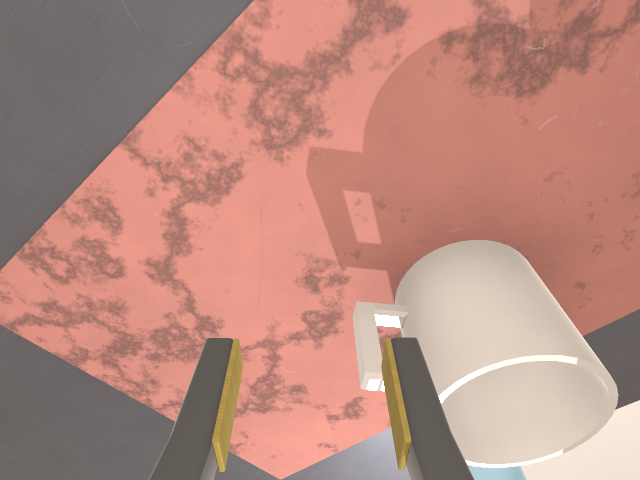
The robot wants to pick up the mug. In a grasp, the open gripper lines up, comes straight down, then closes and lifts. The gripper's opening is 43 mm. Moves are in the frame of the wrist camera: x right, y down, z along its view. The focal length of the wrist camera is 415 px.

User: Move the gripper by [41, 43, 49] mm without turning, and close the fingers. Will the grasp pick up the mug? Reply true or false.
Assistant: false

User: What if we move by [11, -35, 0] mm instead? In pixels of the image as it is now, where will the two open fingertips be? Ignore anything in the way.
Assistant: [277, 237] and [418, 237]

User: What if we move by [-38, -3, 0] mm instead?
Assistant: [114, 344] and [257, 344]
